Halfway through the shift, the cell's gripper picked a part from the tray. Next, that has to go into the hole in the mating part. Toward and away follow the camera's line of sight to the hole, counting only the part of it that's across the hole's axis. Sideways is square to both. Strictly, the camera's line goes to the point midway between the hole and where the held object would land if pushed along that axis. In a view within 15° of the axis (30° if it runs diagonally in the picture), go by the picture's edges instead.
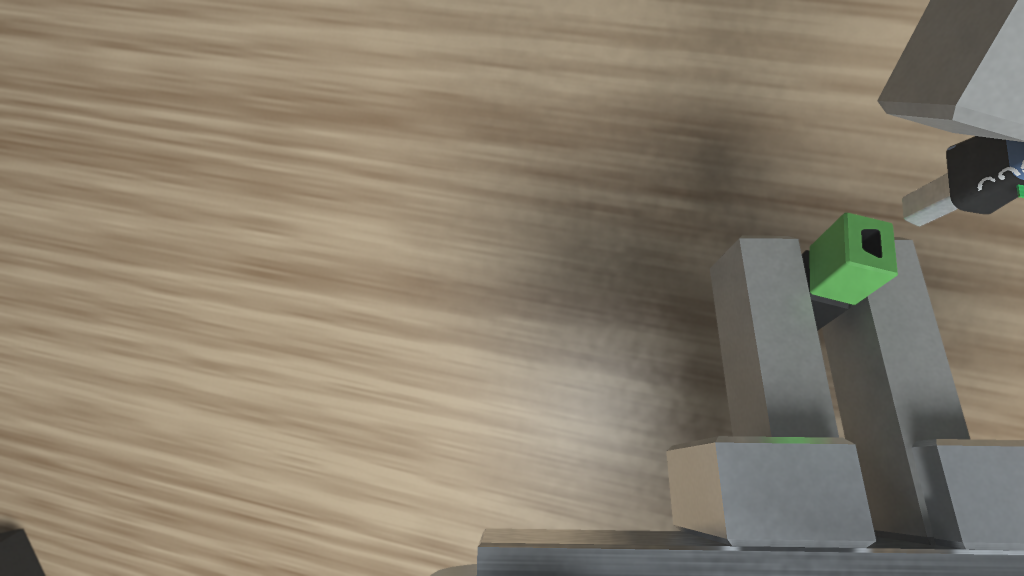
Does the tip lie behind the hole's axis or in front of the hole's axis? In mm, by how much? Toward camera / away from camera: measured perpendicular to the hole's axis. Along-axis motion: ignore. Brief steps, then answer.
Tip at (910, 209), hole at (871, 241)
Gap along the axis ≈ 8.4 mm
Pushed straight in, it lands at (871, 241)
Its miss has a component of 0.2 px away from the viewer
Scale that way ≈ 4.73 px/mm
Offset = 0.2 / 4.73 = 0.0 mm
Answer: 0.0 mm
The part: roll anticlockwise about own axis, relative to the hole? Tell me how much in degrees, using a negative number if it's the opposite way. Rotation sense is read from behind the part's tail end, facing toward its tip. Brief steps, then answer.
Across its tip, its midline runs from (909, 194) to (911, 225)
Matched to the hole, that would run from (911, 194) to (909, 224)
So it's rolled about 8° anticlockwise
Answer: 8
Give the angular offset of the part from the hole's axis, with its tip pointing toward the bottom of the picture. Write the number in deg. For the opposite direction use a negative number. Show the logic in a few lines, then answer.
Tip at (910, 209)
10 mm back along its center line: (975, 176)
If it were straight, that would be at (967, 162)
The difference has a component of 16.6 px toward the bottom of the picture
At about 8.78 px/mm, that's 16.6 / 8.78 = 1.9 mm
Its tail end leans asin(1.9 / 10) = 11° that way, so its tip points toward the top of the picture
Answer: -11
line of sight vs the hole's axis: 49°
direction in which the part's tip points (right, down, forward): [-0.06, 0.26, 0.96]
